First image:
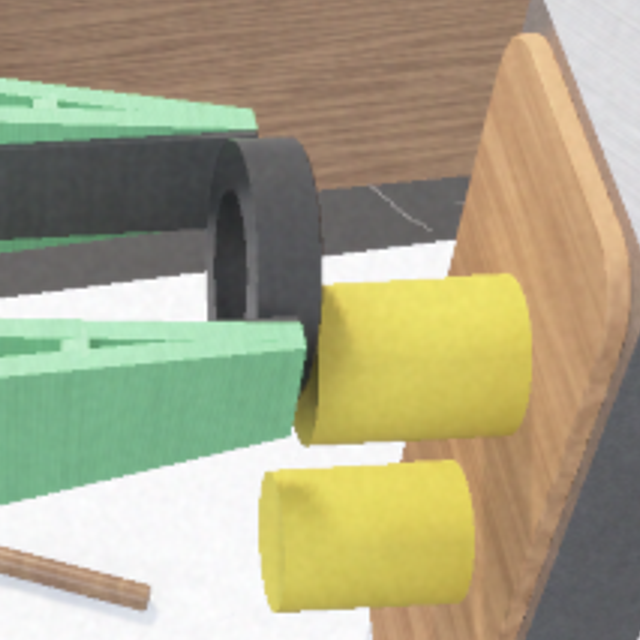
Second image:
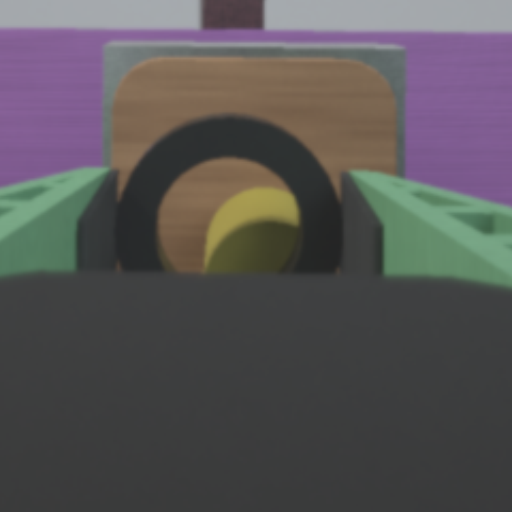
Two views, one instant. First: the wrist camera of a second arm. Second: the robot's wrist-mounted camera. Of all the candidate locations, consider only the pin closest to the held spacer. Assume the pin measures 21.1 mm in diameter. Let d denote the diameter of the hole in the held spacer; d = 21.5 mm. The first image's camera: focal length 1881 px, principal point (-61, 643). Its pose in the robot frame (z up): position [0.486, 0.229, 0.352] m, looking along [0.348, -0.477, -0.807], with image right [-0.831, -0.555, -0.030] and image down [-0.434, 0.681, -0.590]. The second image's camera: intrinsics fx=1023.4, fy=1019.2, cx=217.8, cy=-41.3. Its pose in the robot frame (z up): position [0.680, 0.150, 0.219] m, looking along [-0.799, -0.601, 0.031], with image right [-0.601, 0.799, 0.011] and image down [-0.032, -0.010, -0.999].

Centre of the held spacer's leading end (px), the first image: (291, 271)
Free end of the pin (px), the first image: (302, 366)
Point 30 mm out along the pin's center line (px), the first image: (73, 378)
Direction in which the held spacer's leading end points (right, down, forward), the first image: [1.00, -0.05, 0.04]
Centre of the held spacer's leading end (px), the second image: (228, 221)
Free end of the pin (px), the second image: (270, 289)
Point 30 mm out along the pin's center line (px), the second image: (281, 358)
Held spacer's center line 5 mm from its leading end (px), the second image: (228, 228)
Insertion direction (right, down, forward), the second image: [0.01, 0.03, 1.00]
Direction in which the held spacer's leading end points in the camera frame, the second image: [-0.01, 0.06, 1.00]
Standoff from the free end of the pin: 2 mm
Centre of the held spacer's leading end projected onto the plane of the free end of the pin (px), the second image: (228, 219)
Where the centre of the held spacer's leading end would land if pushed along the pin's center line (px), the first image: (304, 270)
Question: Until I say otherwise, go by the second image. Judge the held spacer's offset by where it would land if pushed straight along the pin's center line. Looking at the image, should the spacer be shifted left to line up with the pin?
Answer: No
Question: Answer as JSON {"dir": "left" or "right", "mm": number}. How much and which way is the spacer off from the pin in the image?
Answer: {"dir": "left", "mm": 7}
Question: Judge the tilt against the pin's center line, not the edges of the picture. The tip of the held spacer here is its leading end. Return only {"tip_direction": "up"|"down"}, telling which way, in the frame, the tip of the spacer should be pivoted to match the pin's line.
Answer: {"tip_direction": "up"}
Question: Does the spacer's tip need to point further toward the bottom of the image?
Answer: No
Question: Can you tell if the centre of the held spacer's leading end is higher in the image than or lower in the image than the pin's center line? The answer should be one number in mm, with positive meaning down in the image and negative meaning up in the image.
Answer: -11
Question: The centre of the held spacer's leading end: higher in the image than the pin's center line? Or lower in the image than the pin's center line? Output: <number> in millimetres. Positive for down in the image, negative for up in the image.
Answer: -11
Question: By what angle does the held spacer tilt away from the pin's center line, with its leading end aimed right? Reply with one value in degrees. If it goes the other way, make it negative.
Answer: -1
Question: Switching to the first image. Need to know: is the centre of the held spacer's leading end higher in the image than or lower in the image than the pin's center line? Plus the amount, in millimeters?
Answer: 12 mm higher
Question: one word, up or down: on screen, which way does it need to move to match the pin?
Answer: down
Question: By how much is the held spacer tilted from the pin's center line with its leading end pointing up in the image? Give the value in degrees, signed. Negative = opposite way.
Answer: -1
